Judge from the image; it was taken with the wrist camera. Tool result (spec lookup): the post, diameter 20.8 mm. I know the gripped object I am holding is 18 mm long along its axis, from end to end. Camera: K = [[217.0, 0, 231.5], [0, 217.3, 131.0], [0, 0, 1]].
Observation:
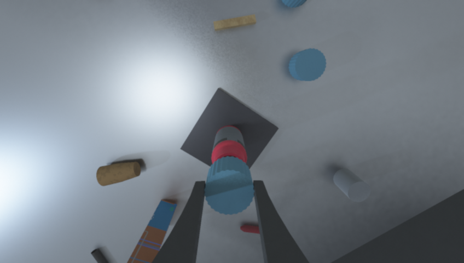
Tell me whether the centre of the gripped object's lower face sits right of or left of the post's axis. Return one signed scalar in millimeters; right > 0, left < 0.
-0.1
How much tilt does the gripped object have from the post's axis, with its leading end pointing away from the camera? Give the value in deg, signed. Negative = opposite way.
0
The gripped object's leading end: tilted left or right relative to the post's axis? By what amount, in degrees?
0°
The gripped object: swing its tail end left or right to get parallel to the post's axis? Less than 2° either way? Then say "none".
none
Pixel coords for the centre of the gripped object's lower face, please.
(229, 176)
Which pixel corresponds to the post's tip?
(229, 168)
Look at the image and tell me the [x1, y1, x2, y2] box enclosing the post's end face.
[213, 153, 245, 182]
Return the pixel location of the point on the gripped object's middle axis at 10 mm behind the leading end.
(229, 184)
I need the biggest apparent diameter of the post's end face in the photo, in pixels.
32
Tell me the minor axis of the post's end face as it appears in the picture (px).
29
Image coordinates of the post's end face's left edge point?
(213, 168)
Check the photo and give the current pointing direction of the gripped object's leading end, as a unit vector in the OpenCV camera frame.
[-0.02, -0.25, 0.97]
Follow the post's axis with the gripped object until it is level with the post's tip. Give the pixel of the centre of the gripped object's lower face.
(229, 169)
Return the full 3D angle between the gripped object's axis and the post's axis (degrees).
0
